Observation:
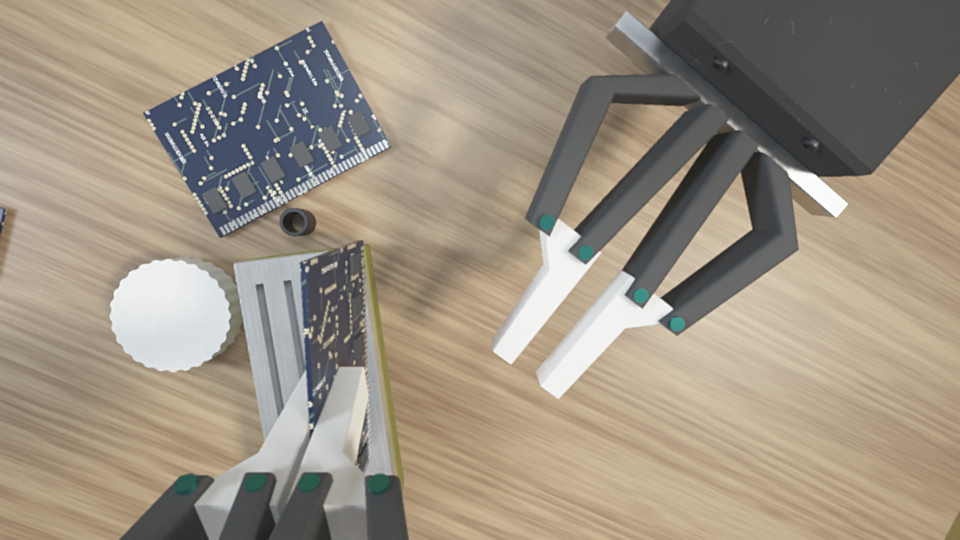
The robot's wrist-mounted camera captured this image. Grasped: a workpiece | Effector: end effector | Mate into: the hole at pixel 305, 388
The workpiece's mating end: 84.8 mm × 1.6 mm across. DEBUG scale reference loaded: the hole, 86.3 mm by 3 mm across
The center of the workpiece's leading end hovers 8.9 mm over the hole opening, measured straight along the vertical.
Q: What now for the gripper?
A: Tilt the workpiece's rear end 5.4 deg to the right and 4.0 deg toward the top of the picture, pivoting on its leading end. Roll it 6.9 deg anticlockwise, as seen from its rear end. Move the workpiece 24.7 mm to the left and 16.1 mm toward the bottom of the picture. Then push it straight in.

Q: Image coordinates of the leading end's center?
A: (365, 352)

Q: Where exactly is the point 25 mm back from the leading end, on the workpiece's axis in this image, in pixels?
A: (348, 376)

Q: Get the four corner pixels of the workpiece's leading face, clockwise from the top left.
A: (359, 245), (363, 245), (371, 452), (367, 452)

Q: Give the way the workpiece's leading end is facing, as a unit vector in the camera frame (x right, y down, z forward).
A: [-0.01, -0.15, 0.99]

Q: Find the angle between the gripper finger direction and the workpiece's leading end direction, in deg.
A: 19.8 deg

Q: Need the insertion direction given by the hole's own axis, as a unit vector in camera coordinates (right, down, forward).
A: [-0.10, -0.08, 0.99]

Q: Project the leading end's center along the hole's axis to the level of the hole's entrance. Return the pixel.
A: (368, 346)

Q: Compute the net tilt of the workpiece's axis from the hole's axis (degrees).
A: 6.7 deg
